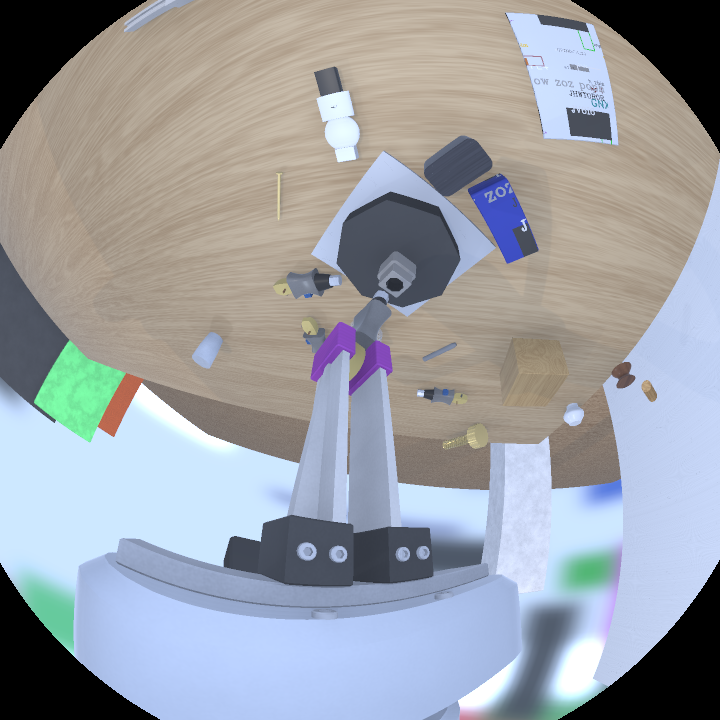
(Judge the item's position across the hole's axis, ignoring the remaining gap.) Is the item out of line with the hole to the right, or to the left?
left

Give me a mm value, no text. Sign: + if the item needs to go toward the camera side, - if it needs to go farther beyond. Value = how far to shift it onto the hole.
4.8

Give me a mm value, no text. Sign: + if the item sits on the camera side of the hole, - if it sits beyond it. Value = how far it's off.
-4.8

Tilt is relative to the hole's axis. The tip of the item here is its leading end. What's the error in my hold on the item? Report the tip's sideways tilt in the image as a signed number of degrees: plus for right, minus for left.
8°

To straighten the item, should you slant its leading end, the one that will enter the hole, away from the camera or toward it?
toward
